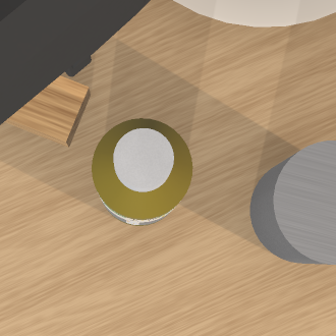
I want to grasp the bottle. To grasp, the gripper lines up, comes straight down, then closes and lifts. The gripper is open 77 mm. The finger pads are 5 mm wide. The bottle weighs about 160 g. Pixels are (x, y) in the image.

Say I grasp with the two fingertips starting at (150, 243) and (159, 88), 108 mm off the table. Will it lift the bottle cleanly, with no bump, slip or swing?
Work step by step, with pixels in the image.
Way in: clear.
The fingers overlap it by 21 mm from their tips.
Width at the pads: 26 mm
Once gripped, the pads press on it about 10° from head-on.
Weight: about 160 g
Center of mass: (141, 175), 6 mm horizontally from the middle of where it's gripped
The pads can hold that.
Answer: Yes.
